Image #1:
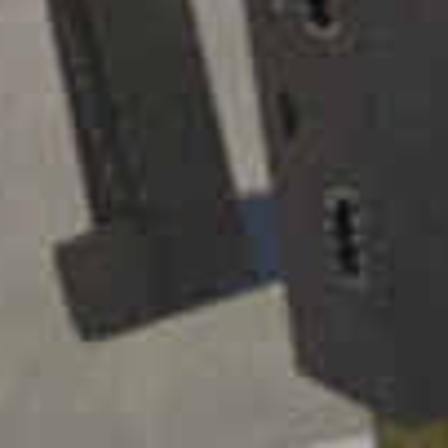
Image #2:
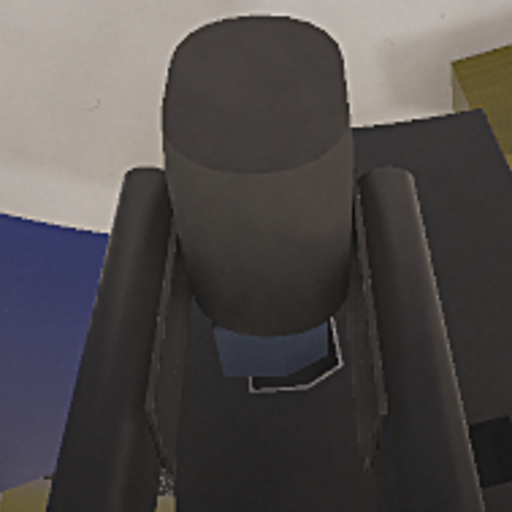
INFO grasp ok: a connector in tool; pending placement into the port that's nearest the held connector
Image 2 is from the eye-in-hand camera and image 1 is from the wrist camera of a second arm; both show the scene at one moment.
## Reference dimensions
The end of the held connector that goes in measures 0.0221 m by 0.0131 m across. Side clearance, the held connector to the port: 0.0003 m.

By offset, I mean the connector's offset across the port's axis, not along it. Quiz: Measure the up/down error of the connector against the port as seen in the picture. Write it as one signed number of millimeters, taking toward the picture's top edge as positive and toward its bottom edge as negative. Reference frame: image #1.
+5.7 mm
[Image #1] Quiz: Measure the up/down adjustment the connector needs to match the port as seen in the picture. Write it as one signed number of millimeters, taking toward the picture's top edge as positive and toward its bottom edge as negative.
-5.7 mm
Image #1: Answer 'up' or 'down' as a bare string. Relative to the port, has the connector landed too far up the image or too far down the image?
up
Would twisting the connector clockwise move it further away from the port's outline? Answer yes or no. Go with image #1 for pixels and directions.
Yes
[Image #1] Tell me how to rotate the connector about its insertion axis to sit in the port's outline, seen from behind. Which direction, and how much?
Counterclockwise, 6 degrees
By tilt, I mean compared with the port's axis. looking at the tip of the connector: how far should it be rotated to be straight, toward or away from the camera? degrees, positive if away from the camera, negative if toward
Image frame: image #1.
-2°
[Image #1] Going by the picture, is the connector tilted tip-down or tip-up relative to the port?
tip-up
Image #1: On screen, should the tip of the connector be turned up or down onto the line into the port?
down
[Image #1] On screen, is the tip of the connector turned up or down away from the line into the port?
up
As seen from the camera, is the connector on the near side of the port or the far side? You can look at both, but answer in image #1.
near
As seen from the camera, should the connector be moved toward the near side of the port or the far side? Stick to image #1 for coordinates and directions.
far
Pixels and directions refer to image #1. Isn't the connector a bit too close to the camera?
Yes
